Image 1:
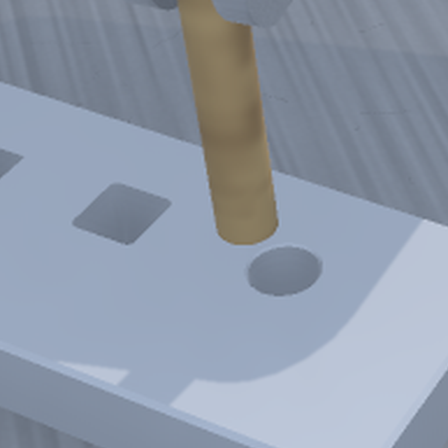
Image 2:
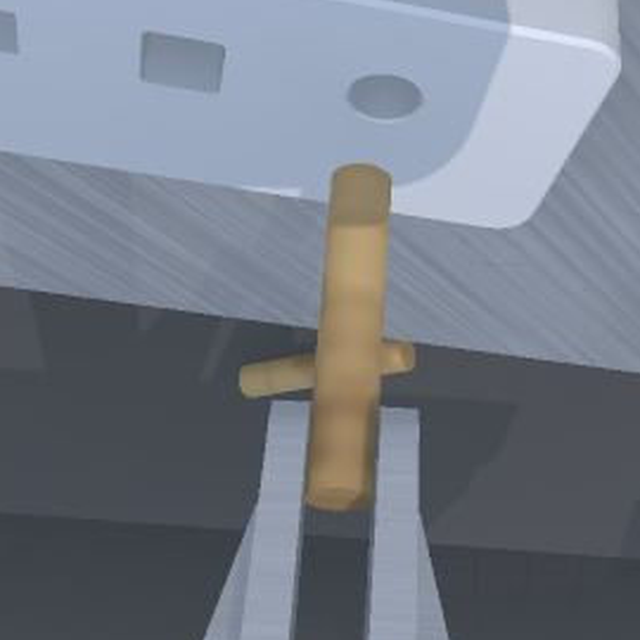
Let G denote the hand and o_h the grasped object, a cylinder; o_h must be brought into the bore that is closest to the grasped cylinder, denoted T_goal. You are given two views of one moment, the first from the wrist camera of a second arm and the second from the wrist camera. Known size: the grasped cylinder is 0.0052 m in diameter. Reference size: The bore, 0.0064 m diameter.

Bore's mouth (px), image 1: (283, 269)
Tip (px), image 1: (247, 224)
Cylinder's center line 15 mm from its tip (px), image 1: (224, 78)
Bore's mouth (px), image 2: (384, 99)
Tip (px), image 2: (361, 180)
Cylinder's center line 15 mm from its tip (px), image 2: (350, 338)
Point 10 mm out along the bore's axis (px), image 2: (378, 197)
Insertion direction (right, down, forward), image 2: [0.03, -0.88, 0.47]
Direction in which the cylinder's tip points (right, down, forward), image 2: [0.03, -0.88, 0.47]
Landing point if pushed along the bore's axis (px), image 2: (366, 115)
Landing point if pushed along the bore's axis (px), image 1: (256, 284)
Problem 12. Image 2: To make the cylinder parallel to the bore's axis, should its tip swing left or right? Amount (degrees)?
0°
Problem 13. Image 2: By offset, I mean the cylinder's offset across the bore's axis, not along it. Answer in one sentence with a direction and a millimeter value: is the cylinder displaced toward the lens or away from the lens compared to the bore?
It is displaced 2.5 mm away from the lens.
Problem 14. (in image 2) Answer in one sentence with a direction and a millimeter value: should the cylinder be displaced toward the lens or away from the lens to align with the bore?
It should be displaced 2.5 mm toward the lens.
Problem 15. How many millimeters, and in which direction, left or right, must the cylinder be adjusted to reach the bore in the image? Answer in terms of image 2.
1.5 mm, right
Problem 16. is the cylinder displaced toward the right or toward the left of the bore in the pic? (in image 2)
toward the left
